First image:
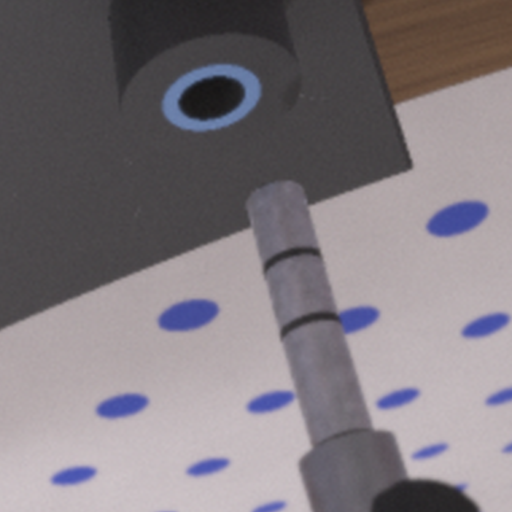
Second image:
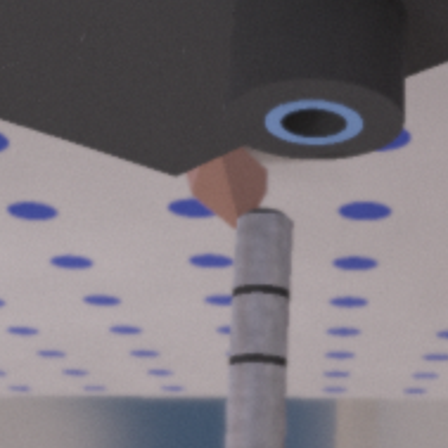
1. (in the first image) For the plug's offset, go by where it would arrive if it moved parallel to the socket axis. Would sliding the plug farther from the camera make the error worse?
Yes
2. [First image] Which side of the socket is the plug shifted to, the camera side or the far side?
The far side, 9 mm.
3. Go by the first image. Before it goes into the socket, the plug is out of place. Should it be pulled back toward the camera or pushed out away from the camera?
Pulled back
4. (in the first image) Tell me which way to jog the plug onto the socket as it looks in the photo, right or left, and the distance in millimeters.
Left, 4 millimeters
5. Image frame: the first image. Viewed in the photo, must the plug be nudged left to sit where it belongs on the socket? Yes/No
Yes
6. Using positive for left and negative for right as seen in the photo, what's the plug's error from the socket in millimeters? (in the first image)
-4 mm
